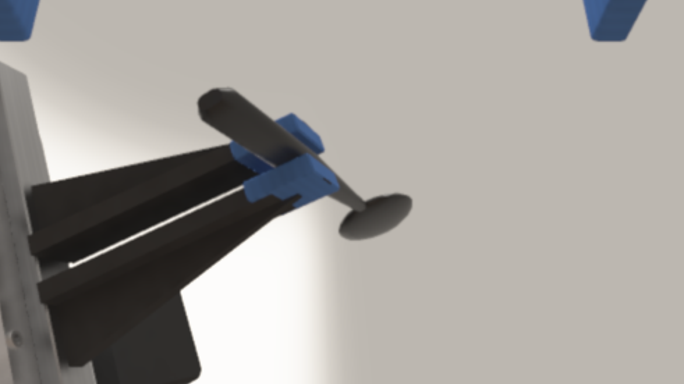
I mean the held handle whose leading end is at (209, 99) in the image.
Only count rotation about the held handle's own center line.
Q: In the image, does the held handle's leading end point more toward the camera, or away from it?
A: Toward

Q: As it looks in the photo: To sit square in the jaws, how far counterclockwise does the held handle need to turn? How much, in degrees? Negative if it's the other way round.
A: -6.9

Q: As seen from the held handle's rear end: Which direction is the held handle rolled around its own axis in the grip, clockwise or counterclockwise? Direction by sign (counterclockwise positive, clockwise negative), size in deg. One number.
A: -6.9

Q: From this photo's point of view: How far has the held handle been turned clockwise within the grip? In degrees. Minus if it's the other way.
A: -6.9

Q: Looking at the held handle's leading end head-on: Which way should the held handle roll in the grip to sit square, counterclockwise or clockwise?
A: Clockwise
